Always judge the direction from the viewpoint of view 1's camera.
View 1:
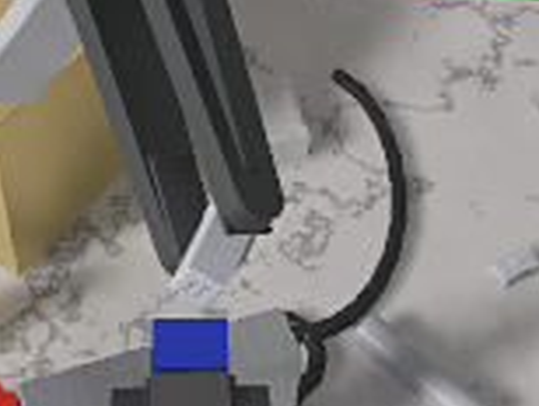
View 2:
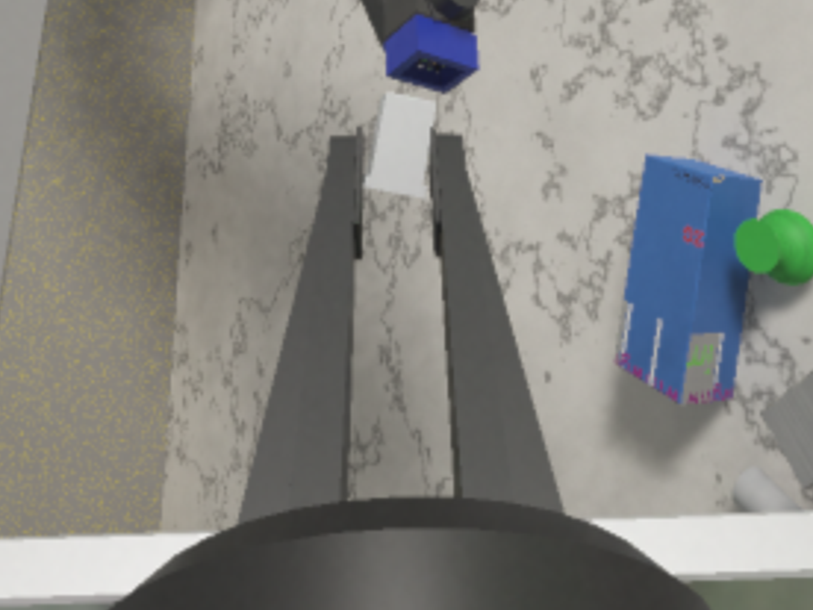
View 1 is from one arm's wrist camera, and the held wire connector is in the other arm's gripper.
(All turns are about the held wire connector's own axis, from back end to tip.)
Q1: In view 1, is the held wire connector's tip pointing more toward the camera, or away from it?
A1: Toward
